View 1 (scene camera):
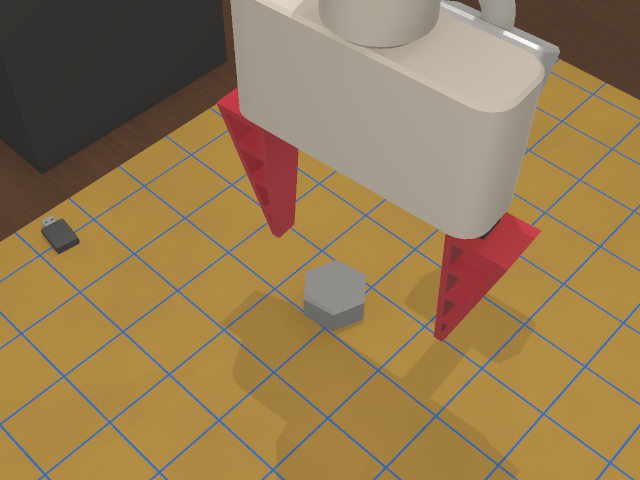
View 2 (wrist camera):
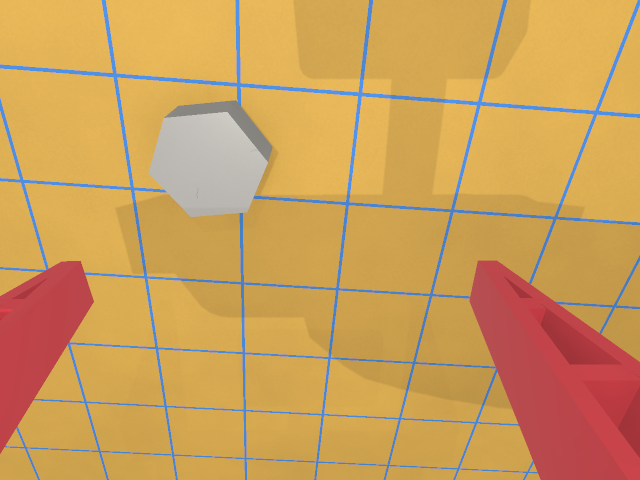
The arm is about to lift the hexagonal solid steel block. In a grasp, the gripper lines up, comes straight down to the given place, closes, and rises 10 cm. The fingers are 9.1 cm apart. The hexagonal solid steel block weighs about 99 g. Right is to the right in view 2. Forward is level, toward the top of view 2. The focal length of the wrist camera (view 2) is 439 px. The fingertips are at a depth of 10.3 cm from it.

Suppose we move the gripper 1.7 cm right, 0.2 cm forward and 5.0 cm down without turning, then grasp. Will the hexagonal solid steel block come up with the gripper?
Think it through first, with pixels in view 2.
Open fingertips: [206, 188] and [480, 188]
Their height above the table: 0.5 cm
Way in: a finger hits the hexagonal solid steel block at [197, 183].
Answer: No.

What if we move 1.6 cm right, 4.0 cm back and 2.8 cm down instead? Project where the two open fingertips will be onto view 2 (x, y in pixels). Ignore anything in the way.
[203, 331] and [474, 330]

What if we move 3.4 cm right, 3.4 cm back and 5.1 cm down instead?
[265, 276] and [507, 276]

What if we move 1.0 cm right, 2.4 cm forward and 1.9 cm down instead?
[136, 157] and [506, 156]

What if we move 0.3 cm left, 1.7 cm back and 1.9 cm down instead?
[121, 292] and [432, 291]
